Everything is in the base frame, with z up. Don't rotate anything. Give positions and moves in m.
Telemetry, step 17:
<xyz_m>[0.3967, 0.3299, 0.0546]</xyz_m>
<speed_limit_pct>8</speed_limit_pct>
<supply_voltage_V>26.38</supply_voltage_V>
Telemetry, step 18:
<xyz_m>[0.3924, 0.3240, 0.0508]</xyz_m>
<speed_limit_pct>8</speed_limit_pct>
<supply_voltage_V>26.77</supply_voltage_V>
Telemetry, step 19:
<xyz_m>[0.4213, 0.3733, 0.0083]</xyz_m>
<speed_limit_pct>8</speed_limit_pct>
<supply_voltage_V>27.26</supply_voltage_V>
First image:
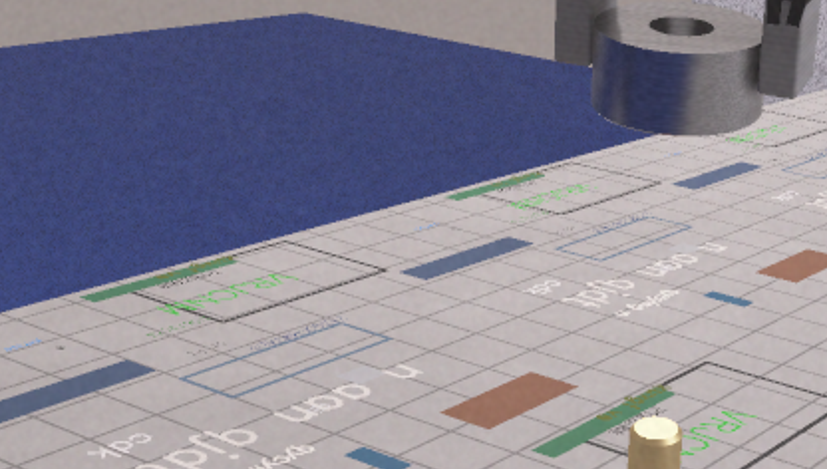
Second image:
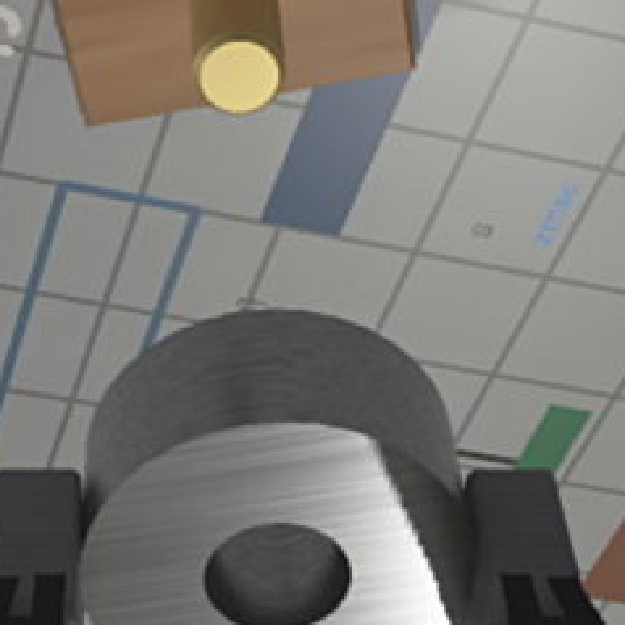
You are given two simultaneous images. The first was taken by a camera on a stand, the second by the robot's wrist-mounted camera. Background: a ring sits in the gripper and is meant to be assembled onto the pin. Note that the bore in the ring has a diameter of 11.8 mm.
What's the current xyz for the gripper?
[0.4213, 0.3733, 0.0083]
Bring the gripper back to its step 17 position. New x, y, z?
[0.3967, 0.3299, 0.0546]
